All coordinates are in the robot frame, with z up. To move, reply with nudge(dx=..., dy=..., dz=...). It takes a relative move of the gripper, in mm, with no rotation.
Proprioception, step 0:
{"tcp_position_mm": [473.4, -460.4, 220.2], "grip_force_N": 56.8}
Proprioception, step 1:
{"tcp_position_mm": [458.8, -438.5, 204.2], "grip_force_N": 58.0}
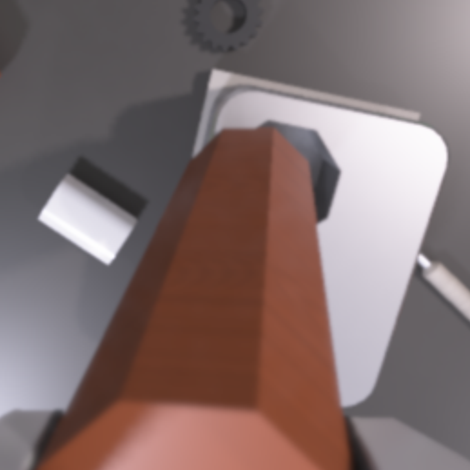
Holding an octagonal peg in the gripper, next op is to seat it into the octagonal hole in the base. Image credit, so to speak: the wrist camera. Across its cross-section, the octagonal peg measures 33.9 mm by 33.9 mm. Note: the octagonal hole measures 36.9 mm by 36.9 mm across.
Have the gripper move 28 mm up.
nudge(dx=0.0, dy=0.0, dz=28.0)

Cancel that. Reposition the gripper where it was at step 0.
nudge(dx=14.6, dy=-21.9, dz=16.0)
